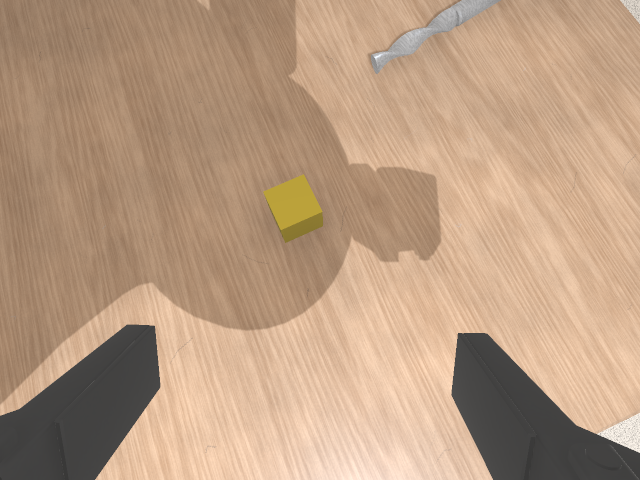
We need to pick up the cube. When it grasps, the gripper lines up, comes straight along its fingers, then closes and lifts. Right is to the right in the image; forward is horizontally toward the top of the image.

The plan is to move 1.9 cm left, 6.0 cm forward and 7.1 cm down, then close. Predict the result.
It slips out as the fingers close.
